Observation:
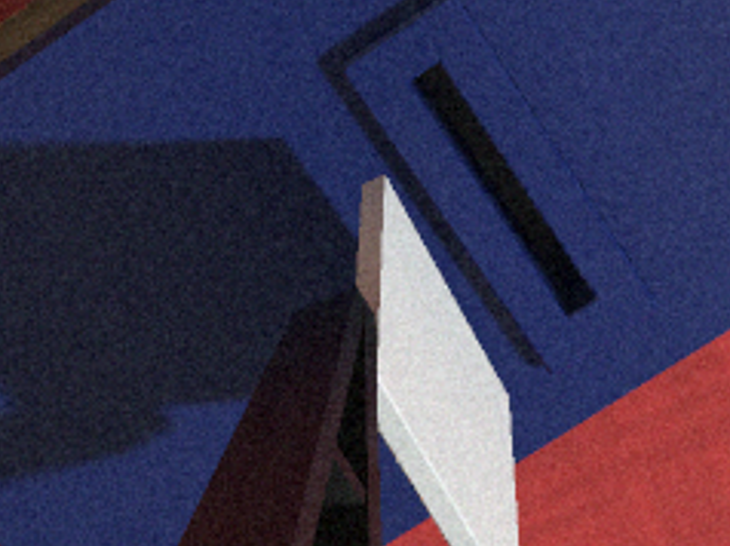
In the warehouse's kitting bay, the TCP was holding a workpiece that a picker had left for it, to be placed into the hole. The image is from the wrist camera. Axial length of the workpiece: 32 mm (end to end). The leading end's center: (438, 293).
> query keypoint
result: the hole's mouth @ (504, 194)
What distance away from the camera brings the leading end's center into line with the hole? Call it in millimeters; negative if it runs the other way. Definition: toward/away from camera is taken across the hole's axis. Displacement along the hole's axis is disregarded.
-7

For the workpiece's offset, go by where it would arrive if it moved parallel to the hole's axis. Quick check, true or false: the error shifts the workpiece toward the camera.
False

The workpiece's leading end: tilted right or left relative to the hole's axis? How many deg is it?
Right, 3.3°

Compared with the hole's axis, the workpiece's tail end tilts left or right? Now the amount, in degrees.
Left, 3.3°

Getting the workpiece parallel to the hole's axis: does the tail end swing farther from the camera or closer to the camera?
Closer

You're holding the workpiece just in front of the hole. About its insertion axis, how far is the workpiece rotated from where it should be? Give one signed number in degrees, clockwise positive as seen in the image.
+7.4°
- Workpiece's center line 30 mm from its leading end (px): (440, 491)
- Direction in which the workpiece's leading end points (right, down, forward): [-0.05, -0.58, 0.82]
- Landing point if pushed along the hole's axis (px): (437, 281)
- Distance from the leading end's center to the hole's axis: 10 mm
